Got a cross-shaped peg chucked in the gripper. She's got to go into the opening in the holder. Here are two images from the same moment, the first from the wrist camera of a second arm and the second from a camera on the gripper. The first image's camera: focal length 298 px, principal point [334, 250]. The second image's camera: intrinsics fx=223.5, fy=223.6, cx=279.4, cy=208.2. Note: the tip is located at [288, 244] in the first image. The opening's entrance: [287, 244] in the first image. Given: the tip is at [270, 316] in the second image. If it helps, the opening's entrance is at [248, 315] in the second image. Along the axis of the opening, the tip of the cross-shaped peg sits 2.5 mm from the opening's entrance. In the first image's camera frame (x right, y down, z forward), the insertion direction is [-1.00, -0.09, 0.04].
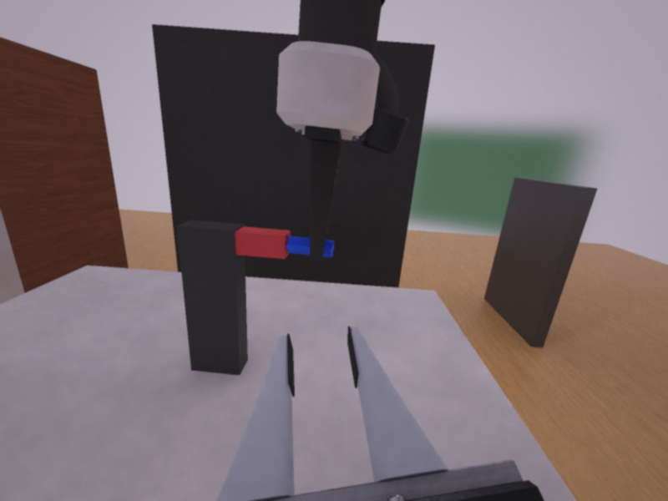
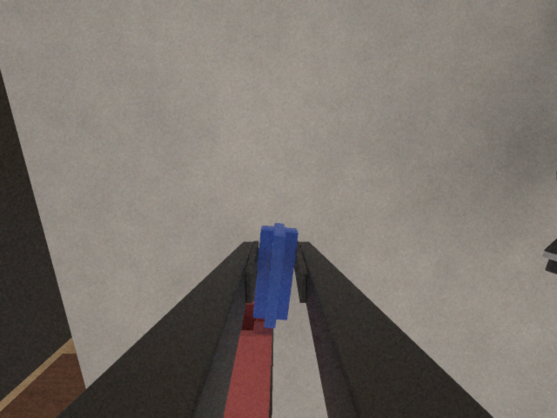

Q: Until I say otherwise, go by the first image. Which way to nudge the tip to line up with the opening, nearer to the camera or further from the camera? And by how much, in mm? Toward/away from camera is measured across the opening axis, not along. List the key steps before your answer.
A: The first image: tip at [288, 244], opening at [287, 244]
The second image: tip at [270, 316], opening at [248, 315]
Let g be the gap along the axis, d the offset away from the first image's camera, and s the offset downward in the first image
s ≈ -0.2 mm
In the first image it looks 0.6 mm out along the axis: 0.98 g + 0.19 d = 0.6
In the second image it looks 8.6 mm across the axis (right is positive): -0.91 d + 0.42 s = 8.6
Solving: g = 2.5 mm, d = -9.5 mm
Final answer: further, 9.5 mm
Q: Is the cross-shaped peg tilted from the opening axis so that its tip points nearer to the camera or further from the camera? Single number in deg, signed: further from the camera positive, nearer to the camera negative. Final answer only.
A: 3
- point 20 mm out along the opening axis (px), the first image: [311, 246]
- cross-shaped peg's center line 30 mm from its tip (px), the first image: [324, 248]
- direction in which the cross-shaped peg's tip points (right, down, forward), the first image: [-0.99, -0.11, 0.10]
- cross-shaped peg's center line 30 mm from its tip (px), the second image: [277, 246]
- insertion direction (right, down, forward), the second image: [-0.04, 0.97, 0.24]
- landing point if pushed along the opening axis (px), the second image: [269, 321]
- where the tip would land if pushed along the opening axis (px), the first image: [285, 244]
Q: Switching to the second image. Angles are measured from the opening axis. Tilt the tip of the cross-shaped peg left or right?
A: Right
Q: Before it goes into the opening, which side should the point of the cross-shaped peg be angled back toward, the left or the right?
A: It should be angled back toward the right.
